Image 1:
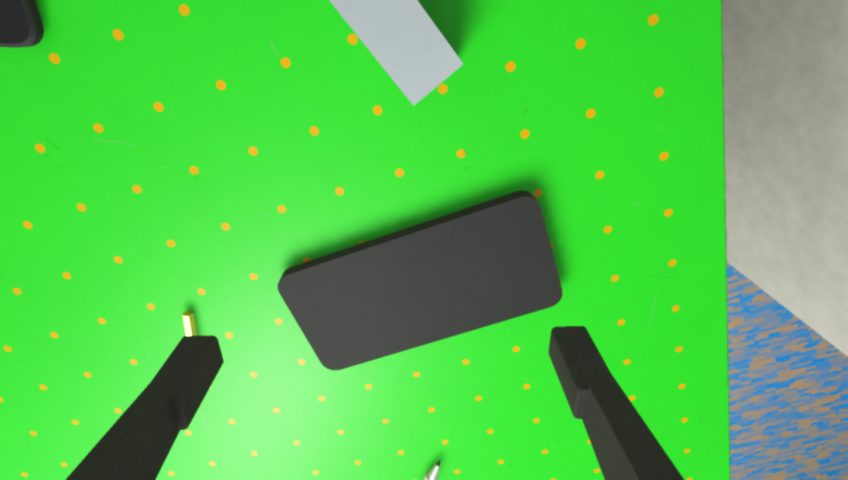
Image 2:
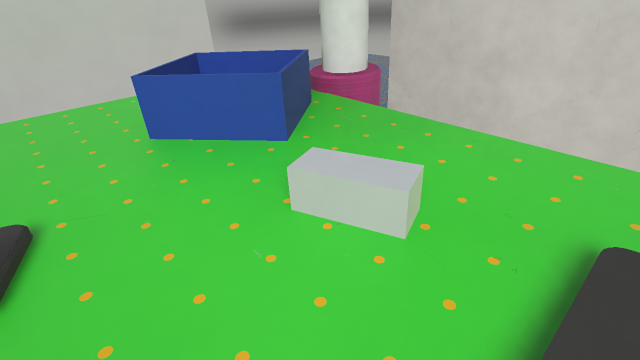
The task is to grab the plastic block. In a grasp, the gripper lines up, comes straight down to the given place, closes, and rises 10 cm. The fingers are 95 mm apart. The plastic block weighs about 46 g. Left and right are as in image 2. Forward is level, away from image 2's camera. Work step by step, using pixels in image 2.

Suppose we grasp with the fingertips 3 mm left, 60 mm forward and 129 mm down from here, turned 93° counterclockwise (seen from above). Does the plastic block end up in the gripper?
Open fingertips: (365, 172) and (496, 265)
Their height above the table: 9 mm
Way in: clear.
The fingers overlap it by 18 mm from their tips.
They meet a corner or a slope.
That's too steep for friction to hold.
Answer: No.
